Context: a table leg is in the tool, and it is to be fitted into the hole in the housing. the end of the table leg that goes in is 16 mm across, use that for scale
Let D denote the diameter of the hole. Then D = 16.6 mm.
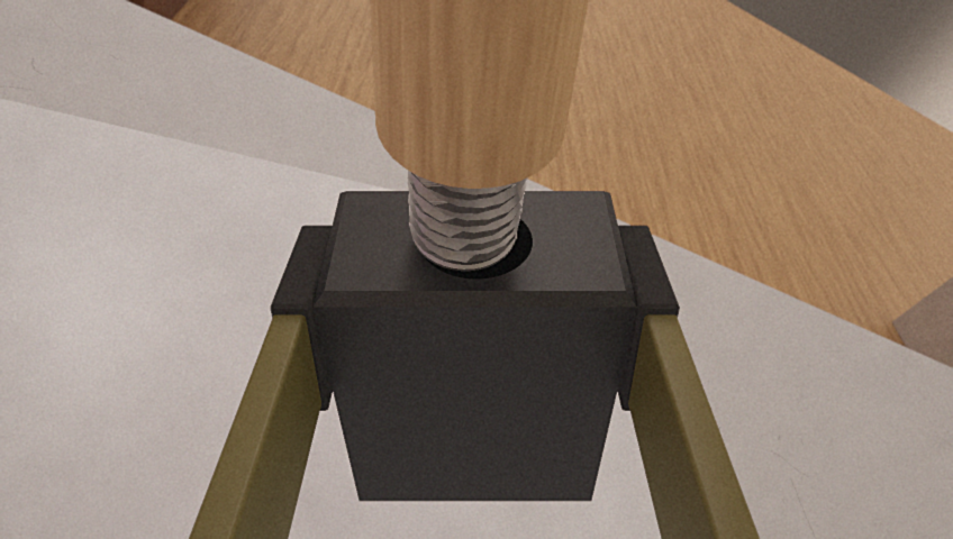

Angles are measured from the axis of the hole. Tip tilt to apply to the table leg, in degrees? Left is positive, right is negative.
-3.1°
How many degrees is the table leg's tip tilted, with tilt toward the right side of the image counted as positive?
-3.1°
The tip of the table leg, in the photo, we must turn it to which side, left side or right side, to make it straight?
right
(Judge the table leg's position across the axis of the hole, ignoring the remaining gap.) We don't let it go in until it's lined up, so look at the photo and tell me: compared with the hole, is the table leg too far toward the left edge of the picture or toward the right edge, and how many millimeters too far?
Toward the left edge, 1.8 mm
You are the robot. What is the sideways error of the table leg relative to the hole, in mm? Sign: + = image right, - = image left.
-1.8 mm
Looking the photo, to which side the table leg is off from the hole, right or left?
Left
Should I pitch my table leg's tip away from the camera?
No.
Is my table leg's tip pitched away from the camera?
Yes.
